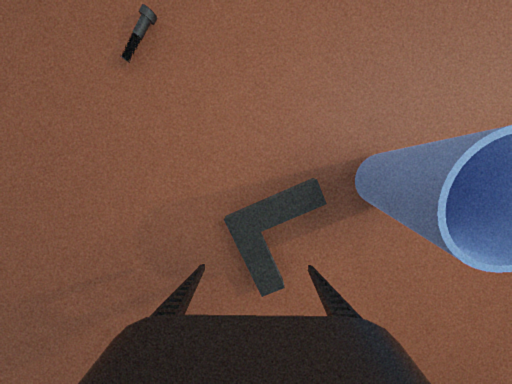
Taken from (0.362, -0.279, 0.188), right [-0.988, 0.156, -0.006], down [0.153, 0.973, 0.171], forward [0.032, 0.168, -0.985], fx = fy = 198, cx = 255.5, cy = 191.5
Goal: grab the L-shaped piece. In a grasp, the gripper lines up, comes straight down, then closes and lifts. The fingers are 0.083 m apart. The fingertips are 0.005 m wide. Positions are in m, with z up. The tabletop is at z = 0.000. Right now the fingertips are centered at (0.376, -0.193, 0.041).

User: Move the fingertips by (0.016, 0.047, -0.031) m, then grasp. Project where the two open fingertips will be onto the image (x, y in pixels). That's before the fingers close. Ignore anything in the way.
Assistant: (206, 294) and (289, 295)

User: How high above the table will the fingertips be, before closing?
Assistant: 0.010 m

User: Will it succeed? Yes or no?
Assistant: No
